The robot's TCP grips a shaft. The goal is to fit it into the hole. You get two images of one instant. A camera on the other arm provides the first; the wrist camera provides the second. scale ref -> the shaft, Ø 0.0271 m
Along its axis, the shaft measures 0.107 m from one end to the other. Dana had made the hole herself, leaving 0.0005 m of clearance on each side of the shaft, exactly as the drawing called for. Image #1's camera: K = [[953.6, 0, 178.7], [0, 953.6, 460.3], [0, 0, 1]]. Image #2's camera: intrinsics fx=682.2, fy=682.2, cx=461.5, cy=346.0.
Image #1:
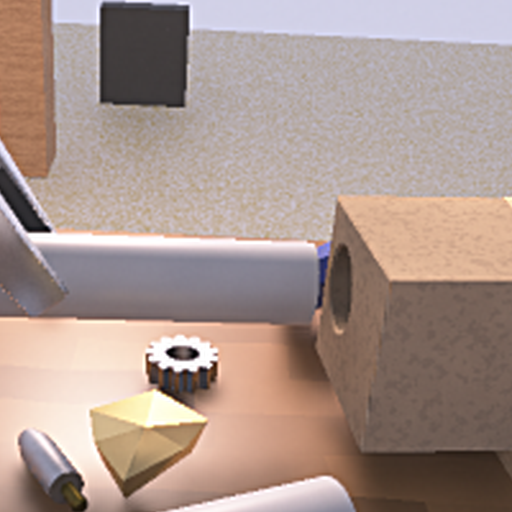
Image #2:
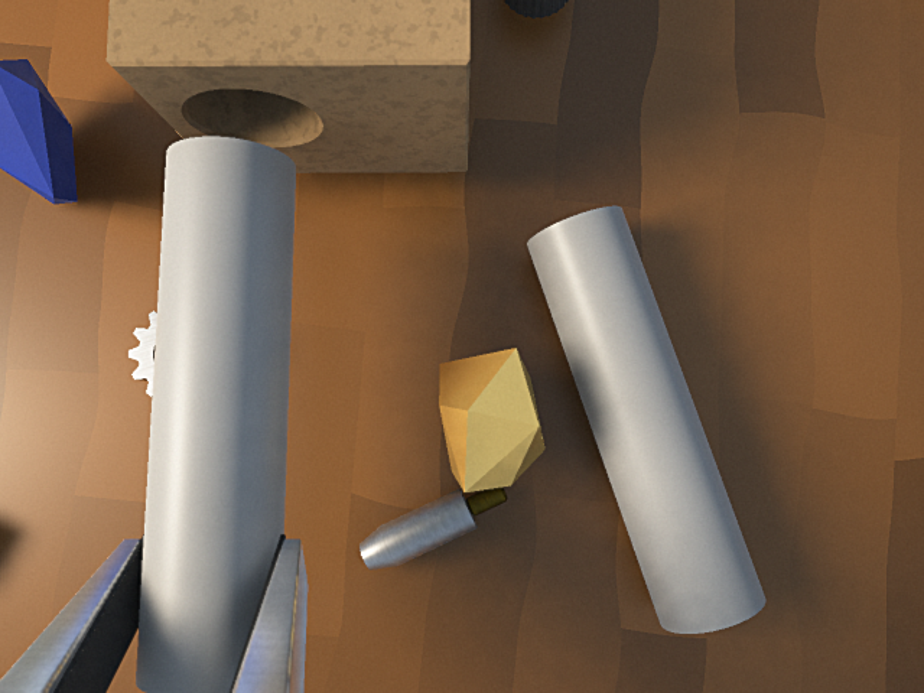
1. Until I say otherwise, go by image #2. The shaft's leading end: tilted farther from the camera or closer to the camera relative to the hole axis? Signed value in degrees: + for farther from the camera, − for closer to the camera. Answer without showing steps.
1.3
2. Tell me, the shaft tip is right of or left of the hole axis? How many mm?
Left, 4.1 mm
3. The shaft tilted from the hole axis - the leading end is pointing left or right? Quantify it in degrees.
Right, 0.7 degrees
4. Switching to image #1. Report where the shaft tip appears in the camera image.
(309, 284)
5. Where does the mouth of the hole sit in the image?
(340, 288)
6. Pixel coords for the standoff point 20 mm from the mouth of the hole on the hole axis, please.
(280, 288)
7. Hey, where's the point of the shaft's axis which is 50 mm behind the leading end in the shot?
(159, 279)
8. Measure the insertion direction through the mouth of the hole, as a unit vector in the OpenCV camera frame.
[1.00, -0.01, 0.10]
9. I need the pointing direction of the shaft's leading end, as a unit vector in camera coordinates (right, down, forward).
[0.99, 0.01, 0.10]
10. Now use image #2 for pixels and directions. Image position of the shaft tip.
(233, 163)
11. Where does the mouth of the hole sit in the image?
(254, 121)
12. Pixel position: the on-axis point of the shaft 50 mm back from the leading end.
(222, 389)
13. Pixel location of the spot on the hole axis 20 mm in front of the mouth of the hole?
(251, 208)
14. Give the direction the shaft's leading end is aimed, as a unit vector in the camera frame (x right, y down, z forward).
[0.00, -0.99, 0.13]
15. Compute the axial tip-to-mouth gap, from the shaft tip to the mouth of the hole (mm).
9.4 mm
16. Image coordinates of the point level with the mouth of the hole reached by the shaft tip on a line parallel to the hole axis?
(234, 122)
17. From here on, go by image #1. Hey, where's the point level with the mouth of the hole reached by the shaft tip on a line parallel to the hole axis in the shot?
(336, 284)
